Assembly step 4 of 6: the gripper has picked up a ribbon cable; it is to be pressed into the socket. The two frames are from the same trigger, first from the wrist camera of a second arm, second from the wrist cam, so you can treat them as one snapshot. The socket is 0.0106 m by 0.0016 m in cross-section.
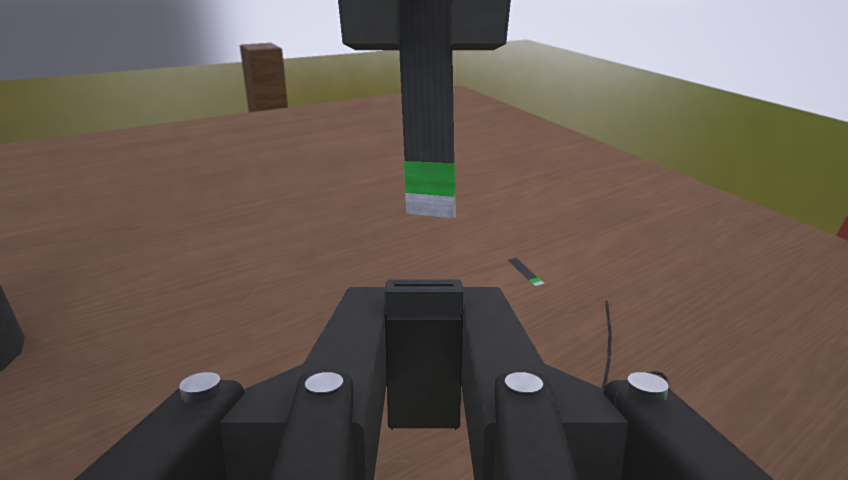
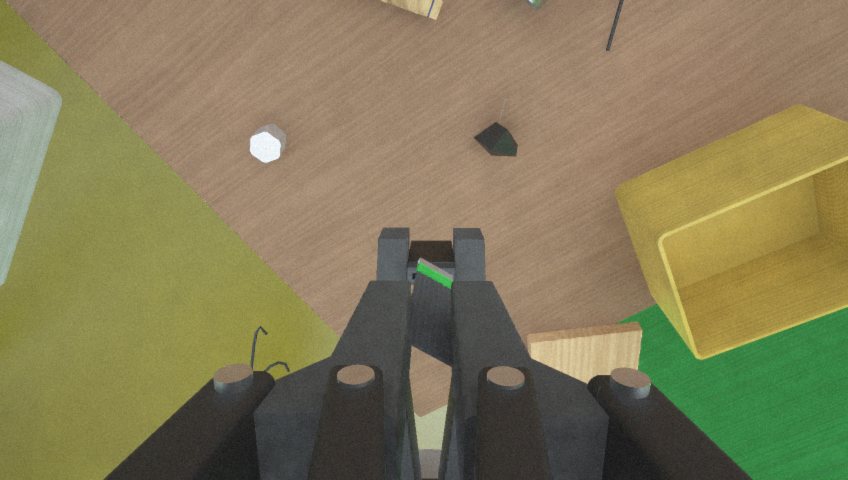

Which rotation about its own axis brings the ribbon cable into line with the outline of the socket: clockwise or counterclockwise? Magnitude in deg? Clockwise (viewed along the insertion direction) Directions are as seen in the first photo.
30 deg counterclockwise

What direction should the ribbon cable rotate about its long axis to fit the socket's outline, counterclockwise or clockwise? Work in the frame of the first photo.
counterclockwise

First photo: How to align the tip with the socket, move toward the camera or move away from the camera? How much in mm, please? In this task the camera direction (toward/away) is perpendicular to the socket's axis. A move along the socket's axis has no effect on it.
7 mm toward

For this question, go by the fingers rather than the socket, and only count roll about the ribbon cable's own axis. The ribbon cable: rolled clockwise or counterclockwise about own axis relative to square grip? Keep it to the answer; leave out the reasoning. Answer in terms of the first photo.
clockwise

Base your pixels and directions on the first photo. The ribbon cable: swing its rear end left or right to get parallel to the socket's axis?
right

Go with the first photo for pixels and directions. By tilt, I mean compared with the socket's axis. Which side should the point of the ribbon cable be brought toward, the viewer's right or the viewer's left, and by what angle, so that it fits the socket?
The viewer's left, 2°

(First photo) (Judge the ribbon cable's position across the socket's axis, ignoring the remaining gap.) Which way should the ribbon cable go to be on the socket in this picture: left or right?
left
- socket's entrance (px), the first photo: x=424, y=284
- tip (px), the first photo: x=430, y=215
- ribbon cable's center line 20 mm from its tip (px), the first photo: x=427, y=104
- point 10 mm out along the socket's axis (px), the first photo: x=424, y=231
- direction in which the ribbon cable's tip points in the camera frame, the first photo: [0.04, 0.95, 0.30]
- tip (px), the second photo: x=435, y=268
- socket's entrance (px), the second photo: x=431, y=276
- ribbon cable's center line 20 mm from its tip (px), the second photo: x=433, y=297
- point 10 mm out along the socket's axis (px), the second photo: x=430, y=289
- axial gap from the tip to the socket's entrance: 11 mm
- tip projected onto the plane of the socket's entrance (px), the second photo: x=435, y=255
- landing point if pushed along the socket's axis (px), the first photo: x=430, y=271

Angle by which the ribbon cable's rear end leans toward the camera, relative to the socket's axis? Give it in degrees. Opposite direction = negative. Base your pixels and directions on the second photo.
0
